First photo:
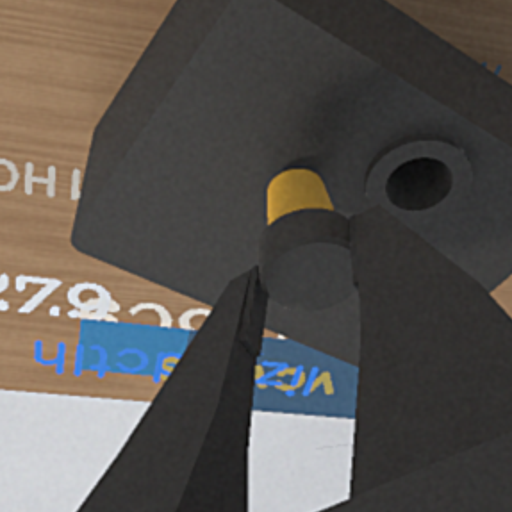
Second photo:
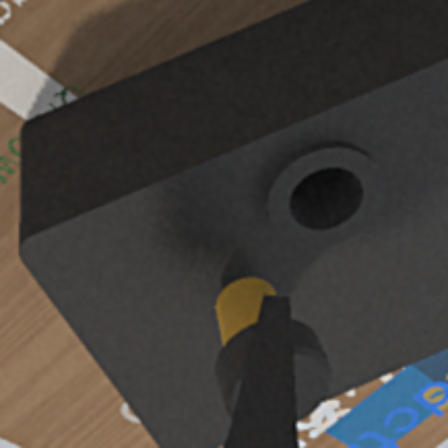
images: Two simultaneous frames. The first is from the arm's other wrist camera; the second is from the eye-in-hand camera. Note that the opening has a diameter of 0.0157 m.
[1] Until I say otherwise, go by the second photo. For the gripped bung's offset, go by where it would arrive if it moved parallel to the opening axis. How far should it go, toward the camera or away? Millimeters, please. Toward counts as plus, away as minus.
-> +17.1 mm

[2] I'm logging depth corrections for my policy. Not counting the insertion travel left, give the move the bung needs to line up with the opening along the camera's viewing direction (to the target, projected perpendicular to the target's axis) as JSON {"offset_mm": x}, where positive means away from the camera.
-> {"offset_mm": -17.1}

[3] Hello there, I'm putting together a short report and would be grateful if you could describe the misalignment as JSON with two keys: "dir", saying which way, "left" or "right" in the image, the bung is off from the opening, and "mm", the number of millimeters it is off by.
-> {"dir": "left", "mm": 23.1}

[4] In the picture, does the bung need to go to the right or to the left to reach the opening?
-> It needs to go to the right.

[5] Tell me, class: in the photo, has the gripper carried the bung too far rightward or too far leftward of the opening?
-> It has carried it too far leftward.
